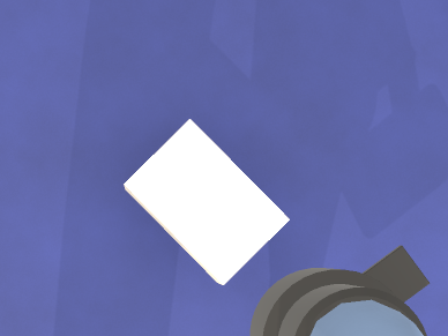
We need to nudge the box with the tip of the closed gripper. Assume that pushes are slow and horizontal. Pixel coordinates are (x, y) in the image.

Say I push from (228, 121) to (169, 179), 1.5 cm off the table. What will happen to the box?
It slides, and turns counterclockwise by about 45° (seen from above).
